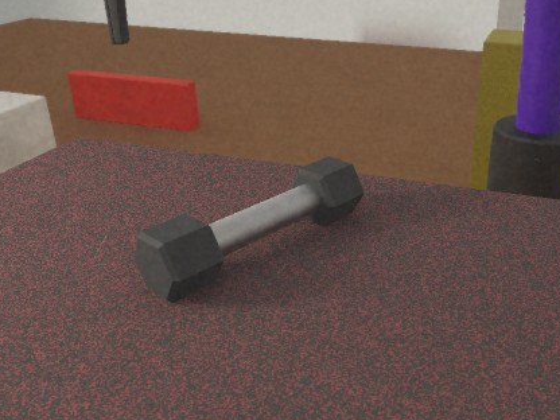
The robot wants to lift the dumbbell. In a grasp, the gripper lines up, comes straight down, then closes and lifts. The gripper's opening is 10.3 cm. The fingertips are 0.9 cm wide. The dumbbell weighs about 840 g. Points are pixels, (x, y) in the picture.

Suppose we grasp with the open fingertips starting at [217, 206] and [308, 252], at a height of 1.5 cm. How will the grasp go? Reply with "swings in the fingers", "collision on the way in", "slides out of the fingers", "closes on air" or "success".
success
